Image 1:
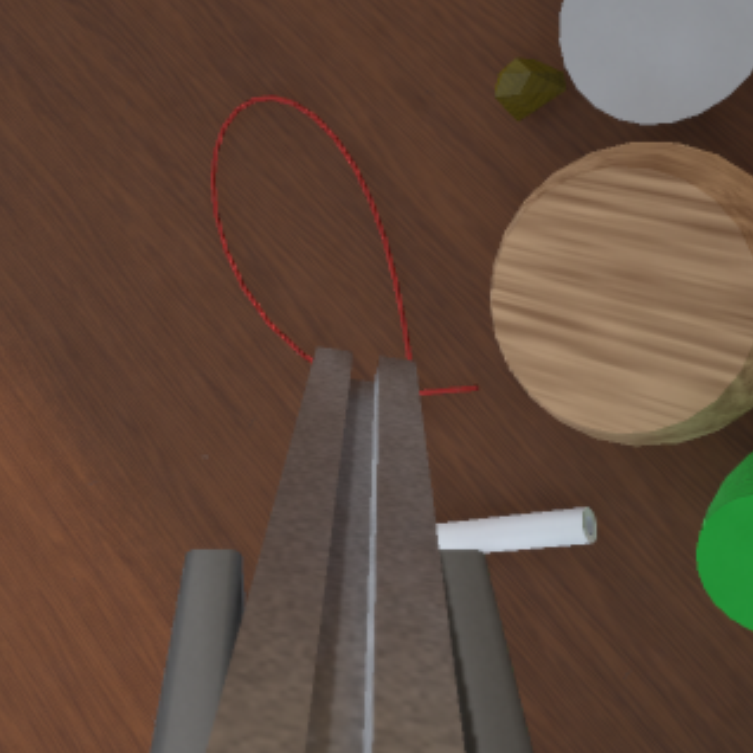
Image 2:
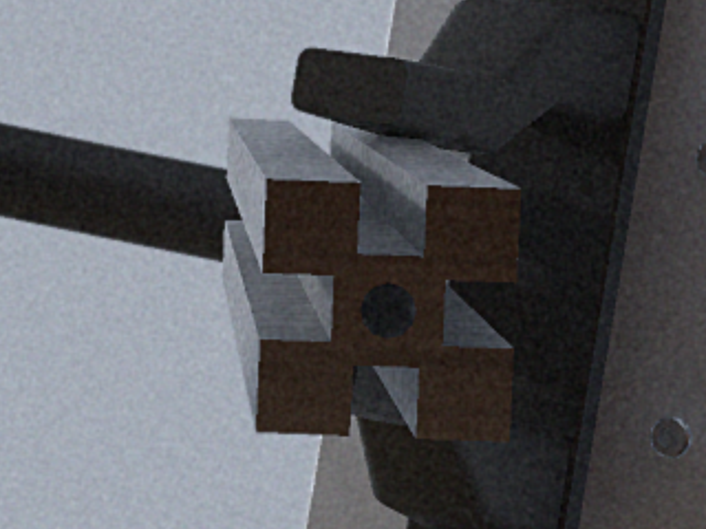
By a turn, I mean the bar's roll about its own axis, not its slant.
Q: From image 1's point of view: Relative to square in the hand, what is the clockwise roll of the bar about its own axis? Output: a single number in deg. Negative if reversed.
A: 7.5
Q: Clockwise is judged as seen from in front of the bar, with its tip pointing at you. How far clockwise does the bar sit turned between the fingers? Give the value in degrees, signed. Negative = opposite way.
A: -7.5
